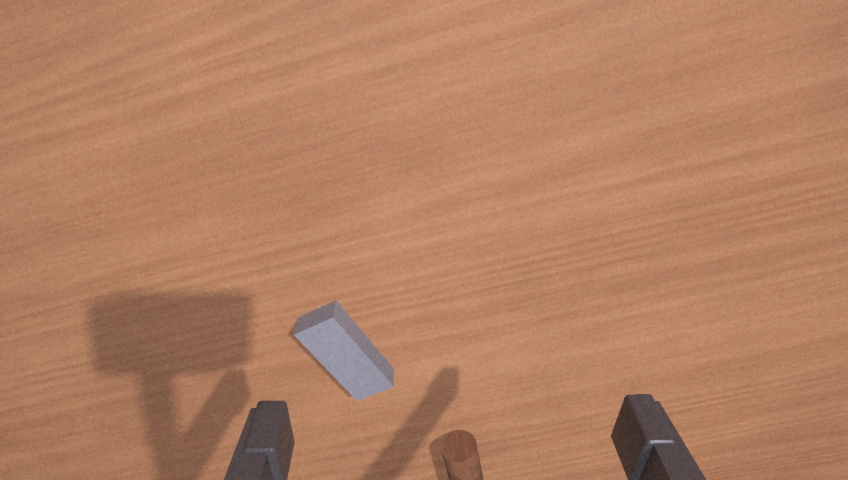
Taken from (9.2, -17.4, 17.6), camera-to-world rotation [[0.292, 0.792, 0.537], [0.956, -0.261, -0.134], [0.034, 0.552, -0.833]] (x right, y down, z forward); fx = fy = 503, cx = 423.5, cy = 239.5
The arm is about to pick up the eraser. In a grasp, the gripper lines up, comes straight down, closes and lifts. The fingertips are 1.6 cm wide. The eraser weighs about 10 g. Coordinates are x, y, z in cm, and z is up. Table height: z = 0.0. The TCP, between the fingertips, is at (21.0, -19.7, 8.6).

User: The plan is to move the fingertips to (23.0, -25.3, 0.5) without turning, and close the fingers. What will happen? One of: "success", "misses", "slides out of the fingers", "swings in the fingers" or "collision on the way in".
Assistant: success

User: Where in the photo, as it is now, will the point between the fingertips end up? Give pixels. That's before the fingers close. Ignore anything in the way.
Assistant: (332, 319)

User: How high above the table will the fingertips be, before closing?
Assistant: 0.5 cm
